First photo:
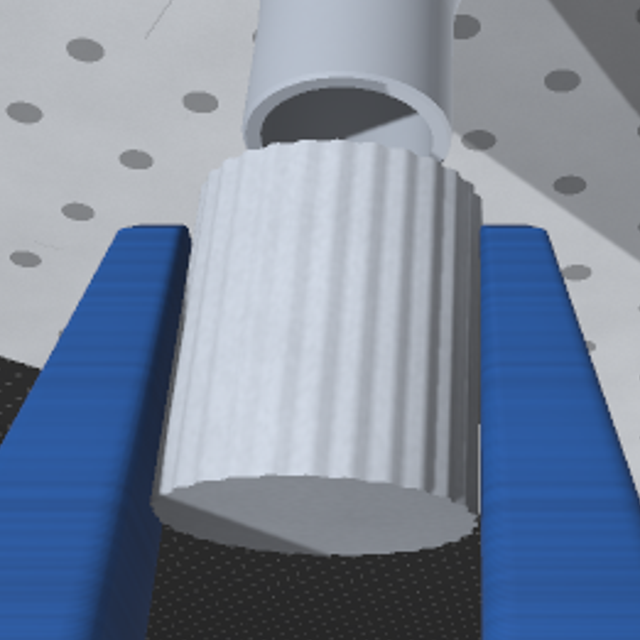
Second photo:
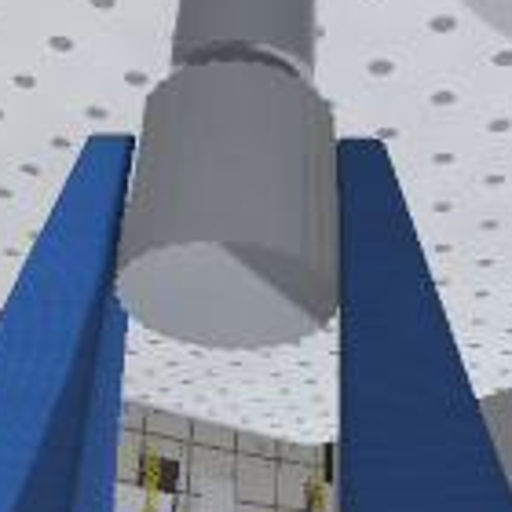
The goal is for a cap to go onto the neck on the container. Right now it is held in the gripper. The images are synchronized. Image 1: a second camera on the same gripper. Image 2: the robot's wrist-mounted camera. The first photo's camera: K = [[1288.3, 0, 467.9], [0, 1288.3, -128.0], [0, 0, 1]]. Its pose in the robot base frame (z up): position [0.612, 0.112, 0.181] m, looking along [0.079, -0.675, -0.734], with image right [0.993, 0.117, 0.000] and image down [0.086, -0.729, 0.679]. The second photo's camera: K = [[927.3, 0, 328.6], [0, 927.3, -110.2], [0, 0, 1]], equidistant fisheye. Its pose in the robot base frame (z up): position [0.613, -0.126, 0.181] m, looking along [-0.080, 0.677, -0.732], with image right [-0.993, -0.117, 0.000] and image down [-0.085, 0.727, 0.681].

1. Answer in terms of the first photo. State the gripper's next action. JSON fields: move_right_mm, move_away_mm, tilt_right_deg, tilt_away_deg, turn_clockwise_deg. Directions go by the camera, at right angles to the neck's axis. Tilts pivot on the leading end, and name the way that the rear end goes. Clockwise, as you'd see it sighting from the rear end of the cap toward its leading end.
{"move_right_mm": -0.1, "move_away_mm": 0.0, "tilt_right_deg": 0, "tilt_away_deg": -8, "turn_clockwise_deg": 0}
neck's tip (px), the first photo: (346, 140)
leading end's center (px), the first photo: (342, 205)
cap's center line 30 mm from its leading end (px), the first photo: (315, 518)
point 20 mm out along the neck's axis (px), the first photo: (332, 310)
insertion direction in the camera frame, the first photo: [0.00, -0.68, 0.73]
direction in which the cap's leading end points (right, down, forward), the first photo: [0.02, -0.77, 0.63]
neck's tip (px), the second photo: (241, 83)
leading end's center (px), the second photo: (237, 127)
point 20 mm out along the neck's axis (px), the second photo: (233, 196)
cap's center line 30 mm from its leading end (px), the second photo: (226, 300)
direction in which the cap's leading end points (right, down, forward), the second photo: [-0.02, -0.57, 0.82]
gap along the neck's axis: 8 mm
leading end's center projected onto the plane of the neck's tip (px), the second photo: (240, 83)
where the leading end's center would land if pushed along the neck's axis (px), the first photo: (347, 140)

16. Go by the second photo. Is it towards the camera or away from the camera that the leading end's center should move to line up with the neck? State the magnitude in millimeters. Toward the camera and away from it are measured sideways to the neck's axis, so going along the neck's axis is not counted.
0 mm
